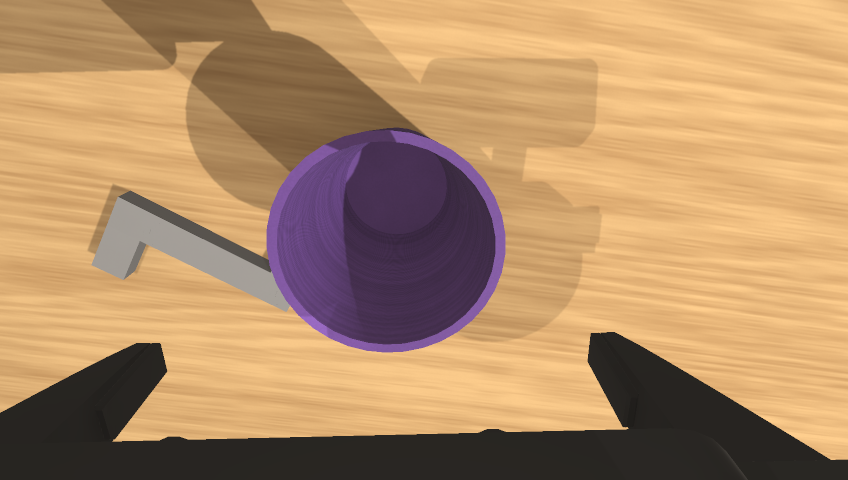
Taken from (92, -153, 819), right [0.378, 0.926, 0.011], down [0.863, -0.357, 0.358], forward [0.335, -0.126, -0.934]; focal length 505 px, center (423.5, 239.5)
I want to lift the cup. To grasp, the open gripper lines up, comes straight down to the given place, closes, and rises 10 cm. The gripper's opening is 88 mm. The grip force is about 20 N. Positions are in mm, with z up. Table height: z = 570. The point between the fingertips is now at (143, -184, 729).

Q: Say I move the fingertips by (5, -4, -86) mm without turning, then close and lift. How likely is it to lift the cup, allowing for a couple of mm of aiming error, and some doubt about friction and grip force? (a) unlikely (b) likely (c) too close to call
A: b

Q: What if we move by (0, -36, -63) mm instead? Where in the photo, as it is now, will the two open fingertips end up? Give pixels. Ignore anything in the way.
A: (160, 283) and (423, 277)

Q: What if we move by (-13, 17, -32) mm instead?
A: (252, 221) and (599, 213)
